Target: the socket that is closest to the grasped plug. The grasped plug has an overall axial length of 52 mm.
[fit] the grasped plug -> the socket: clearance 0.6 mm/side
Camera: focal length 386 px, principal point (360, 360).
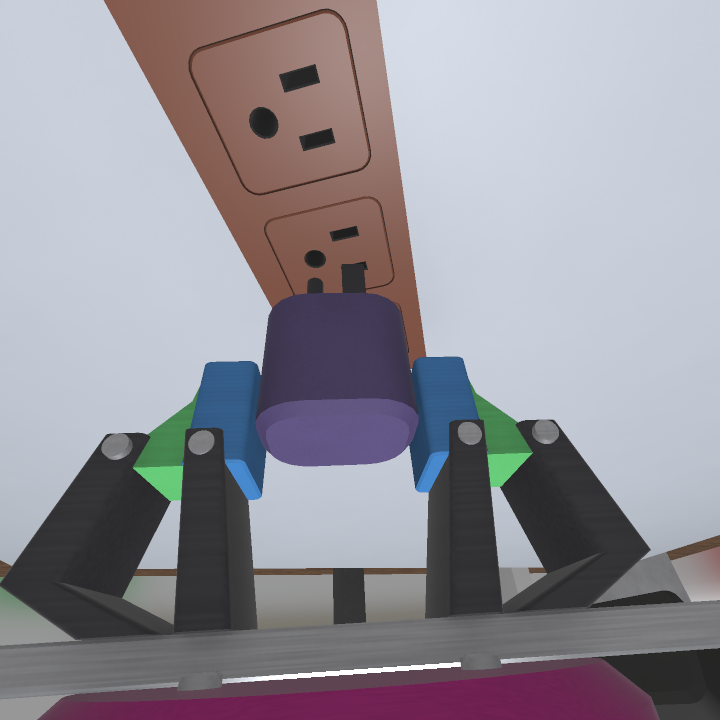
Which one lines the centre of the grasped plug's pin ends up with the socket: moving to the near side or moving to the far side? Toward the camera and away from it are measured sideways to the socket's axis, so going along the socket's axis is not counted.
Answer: near side
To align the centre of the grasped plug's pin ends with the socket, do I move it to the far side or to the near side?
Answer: near side
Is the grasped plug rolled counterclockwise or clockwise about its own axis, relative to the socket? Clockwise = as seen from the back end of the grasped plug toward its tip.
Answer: clockwise
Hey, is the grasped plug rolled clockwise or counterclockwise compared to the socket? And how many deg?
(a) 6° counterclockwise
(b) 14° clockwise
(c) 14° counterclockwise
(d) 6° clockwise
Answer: b
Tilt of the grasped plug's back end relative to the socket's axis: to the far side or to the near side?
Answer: far side
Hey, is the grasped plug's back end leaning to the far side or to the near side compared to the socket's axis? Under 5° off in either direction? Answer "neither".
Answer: neither
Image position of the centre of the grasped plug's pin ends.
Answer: (334, 282)
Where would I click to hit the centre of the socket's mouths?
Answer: (333, 255)
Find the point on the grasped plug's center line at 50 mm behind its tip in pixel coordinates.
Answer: (338, 434)
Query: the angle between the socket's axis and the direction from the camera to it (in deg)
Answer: 35°
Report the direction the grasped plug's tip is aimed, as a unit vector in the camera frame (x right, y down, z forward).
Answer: [-0.05, -0.79, 0.60]
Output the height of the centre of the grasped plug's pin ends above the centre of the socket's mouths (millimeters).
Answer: 9.2 mm
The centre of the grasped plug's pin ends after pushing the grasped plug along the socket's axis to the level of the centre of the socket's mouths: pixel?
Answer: (334, 263)
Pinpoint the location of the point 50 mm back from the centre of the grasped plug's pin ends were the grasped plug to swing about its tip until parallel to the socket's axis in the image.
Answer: (336, 430)
